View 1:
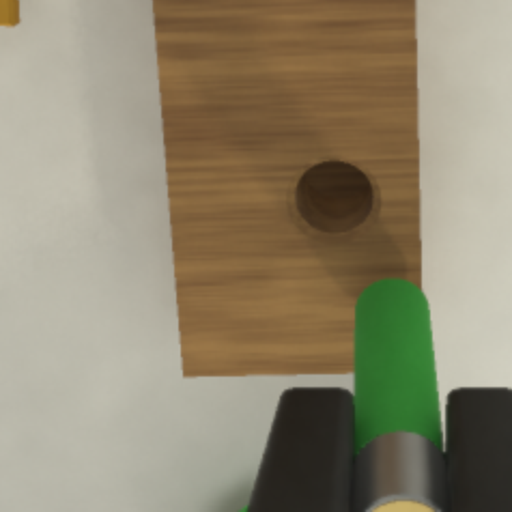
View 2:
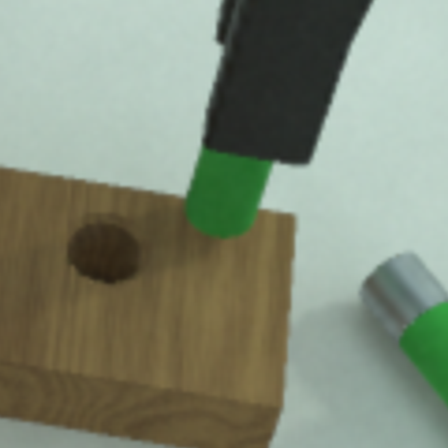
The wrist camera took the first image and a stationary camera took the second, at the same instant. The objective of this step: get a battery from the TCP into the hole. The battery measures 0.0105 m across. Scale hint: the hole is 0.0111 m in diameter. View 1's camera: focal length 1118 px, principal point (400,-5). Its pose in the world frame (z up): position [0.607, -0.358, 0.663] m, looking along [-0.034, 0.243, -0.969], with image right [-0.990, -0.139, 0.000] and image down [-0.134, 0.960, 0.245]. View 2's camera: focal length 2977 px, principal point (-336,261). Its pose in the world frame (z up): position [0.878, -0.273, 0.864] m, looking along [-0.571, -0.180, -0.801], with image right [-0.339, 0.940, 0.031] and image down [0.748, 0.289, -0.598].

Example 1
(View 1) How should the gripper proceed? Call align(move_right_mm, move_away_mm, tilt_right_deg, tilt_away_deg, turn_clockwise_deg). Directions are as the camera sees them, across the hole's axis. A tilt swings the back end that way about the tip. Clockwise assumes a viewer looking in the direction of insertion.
align(-9.2, -14.7, -2, -1, 0)

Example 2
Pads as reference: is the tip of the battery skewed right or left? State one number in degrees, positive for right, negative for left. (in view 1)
-2
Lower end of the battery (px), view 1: (392,310)
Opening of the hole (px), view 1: (333,200)
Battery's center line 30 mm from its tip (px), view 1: (398,450)
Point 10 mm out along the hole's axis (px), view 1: (329,232)
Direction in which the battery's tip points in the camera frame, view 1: [-0.03, -0.26, 0.96]
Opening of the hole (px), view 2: (105,248)
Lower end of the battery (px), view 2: (219,212)
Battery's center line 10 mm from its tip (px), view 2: (233,168)
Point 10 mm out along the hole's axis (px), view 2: (116,206)
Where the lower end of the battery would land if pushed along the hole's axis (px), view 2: (215,224)
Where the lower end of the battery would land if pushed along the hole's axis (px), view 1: (392,299)
